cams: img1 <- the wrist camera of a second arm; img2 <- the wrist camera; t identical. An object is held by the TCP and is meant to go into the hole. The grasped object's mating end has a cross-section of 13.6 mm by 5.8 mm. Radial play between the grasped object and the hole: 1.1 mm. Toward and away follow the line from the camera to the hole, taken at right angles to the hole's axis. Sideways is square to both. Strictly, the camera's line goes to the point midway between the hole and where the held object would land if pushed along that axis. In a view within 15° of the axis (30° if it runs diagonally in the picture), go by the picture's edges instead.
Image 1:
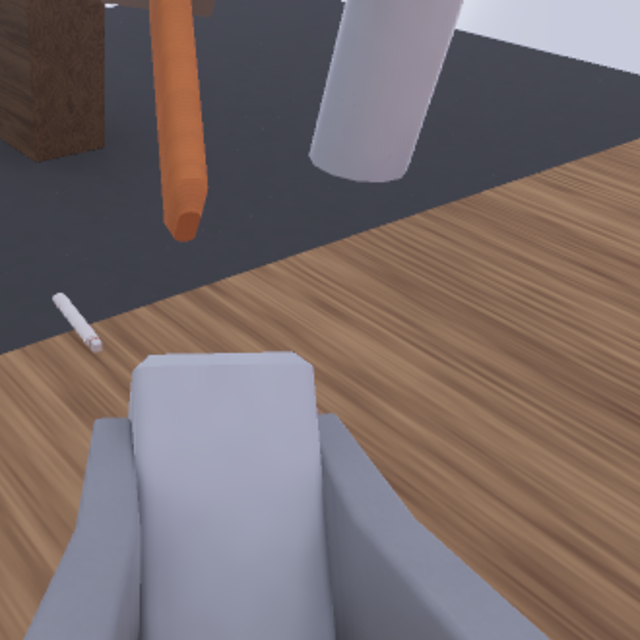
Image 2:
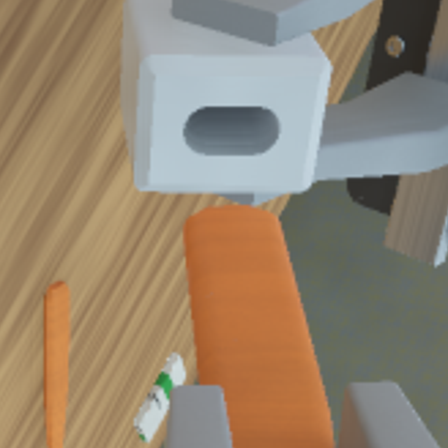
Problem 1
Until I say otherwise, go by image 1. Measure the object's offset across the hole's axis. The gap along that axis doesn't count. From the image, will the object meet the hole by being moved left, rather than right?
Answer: No

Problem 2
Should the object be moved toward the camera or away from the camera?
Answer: toward the camera

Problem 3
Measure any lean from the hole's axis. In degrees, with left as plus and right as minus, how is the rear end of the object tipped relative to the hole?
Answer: +1.7°

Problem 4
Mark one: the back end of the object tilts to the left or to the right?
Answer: left

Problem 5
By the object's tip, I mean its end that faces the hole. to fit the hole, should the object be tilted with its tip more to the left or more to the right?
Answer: left

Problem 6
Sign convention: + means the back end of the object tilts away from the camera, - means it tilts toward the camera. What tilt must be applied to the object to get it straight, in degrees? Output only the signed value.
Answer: -3.1
